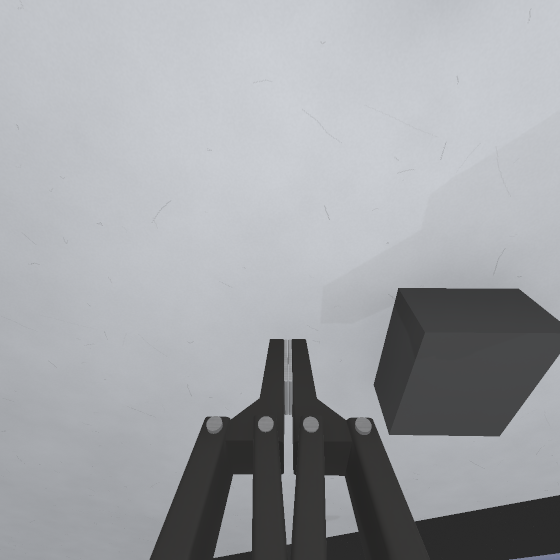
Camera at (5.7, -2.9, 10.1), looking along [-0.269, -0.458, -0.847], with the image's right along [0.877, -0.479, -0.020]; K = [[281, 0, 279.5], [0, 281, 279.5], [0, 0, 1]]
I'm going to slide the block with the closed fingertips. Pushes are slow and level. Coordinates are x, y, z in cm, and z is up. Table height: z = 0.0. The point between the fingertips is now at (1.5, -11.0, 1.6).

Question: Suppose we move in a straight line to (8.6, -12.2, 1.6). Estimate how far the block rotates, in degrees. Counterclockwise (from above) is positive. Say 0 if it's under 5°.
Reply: -37

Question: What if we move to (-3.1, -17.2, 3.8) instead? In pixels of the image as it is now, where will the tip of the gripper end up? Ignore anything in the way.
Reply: (265, 495)
